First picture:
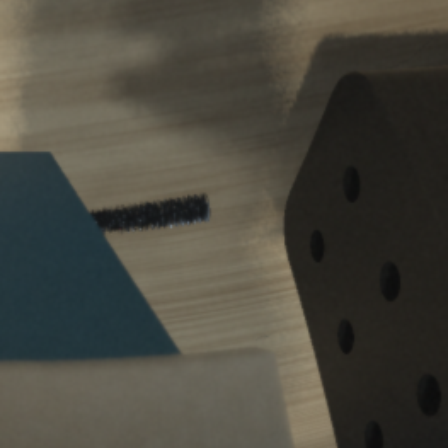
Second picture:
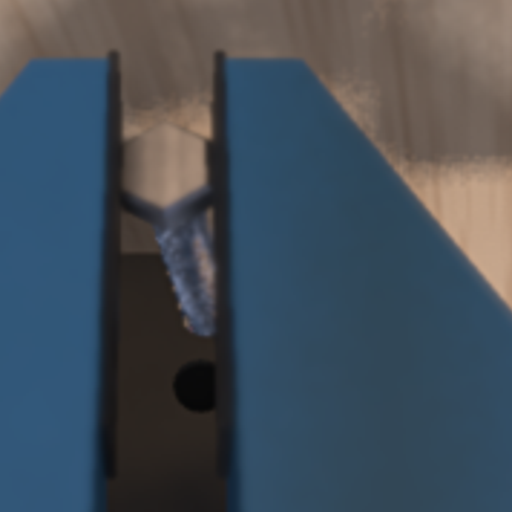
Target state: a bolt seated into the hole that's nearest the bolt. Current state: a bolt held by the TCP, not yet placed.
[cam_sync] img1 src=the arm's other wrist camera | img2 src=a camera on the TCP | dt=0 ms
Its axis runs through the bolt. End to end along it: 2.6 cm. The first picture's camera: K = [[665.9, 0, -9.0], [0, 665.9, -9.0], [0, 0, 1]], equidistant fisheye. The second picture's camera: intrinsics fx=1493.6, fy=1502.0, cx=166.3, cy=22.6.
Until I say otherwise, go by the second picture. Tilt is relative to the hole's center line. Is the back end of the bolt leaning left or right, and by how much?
Left, 8°
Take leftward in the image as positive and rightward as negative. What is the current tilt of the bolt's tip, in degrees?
-8°
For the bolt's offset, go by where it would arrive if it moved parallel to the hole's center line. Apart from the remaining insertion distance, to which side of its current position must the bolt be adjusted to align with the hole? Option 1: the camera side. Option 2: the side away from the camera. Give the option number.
2
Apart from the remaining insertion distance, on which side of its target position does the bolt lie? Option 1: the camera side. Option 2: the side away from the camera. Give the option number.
1
